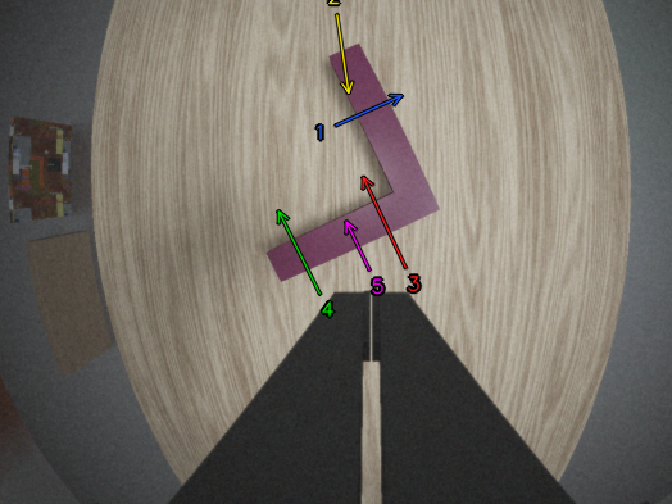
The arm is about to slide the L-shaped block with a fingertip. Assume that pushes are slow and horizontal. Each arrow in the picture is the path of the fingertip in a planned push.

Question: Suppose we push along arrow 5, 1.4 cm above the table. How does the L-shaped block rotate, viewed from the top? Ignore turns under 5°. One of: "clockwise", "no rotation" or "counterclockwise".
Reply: clockwise
